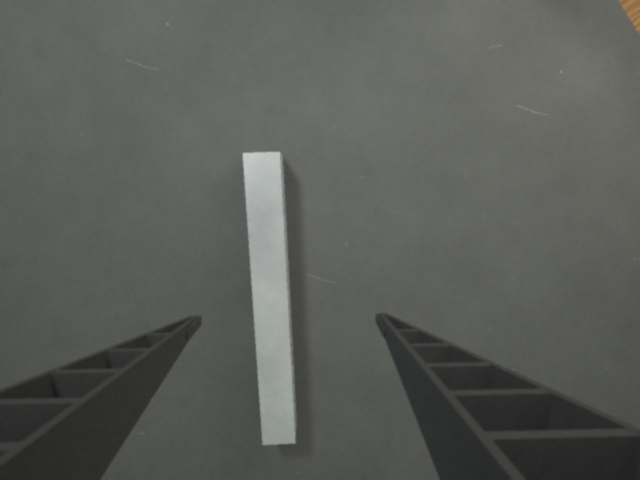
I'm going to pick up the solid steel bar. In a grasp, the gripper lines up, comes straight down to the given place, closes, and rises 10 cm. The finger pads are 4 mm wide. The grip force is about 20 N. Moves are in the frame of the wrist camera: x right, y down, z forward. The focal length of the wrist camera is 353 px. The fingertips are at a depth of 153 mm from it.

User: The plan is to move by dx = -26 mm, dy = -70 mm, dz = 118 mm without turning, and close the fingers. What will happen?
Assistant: It swings in the fingers, since they grip too far from its center of mass.

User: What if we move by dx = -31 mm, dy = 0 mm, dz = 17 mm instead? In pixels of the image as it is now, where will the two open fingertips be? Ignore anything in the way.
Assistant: (148, 312) and (305, 309)

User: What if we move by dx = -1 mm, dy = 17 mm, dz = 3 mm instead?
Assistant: (200, 356) and (371, 353)

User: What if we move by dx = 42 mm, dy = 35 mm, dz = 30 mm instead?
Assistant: (302, 374) and (446, 371)

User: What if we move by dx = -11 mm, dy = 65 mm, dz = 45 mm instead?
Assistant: (208, 418) and (342, 415)

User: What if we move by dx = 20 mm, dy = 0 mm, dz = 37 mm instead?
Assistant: (261, 304) and (401, 302)

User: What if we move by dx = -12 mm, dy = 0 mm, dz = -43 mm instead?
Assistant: (116, 351) and (359, 347)

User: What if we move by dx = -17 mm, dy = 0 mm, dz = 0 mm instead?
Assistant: (161, 320) and (335, 317)

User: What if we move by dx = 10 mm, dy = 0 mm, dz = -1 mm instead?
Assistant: (223, 320) and (398, 318)
